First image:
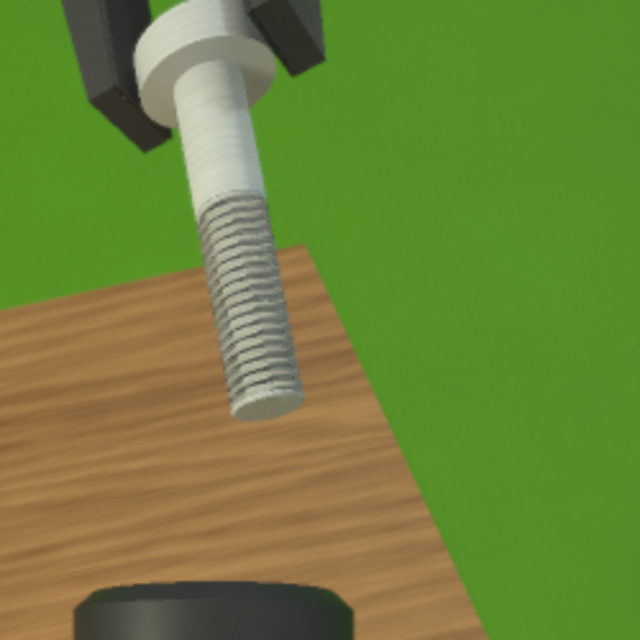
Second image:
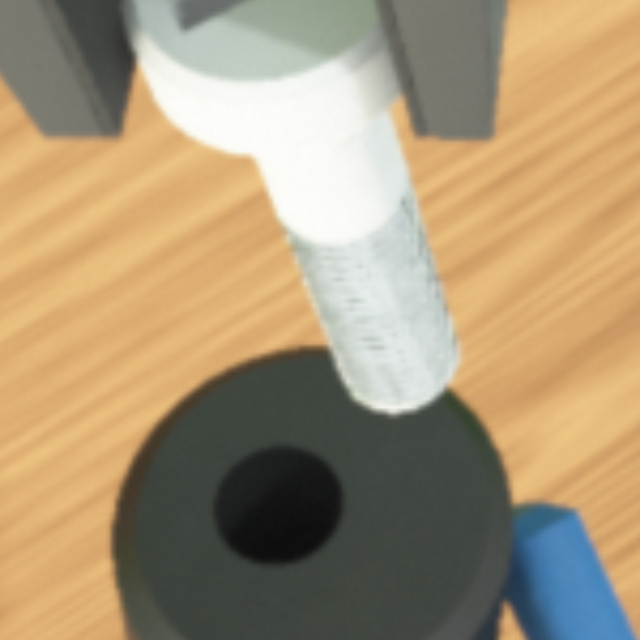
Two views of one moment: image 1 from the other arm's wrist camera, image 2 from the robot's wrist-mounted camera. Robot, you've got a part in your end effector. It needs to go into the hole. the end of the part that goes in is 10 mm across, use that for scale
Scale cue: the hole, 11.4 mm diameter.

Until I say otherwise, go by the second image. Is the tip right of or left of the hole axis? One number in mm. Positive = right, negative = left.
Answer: 10.3

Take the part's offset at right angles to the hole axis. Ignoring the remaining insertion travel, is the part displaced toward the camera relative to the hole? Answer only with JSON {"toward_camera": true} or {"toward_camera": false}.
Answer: {"toward_camera": false}

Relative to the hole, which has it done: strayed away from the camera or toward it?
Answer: away

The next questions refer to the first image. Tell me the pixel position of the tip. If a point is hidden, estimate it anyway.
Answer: (268, 408)

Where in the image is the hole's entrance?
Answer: (188, 596)

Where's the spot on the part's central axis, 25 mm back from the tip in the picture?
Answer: (235, 235)

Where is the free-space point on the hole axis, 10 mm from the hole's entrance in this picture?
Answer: (188, 521)

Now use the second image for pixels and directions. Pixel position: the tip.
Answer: (400, 358)

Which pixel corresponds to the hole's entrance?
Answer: (278, 505)

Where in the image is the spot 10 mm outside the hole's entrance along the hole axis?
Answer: (276, 458)

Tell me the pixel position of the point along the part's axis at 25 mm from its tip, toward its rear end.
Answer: (348, 207)

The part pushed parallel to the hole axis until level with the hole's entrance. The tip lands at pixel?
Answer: (395, 481)

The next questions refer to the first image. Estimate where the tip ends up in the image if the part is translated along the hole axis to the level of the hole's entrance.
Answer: (270, 595)

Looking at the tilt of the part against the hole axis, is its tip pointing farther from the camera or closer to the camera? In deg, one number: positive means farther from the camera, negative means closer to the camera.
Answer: -3

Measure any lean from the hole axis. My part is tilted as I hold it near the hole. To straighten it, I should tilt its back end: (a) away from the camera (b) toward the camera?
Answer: b
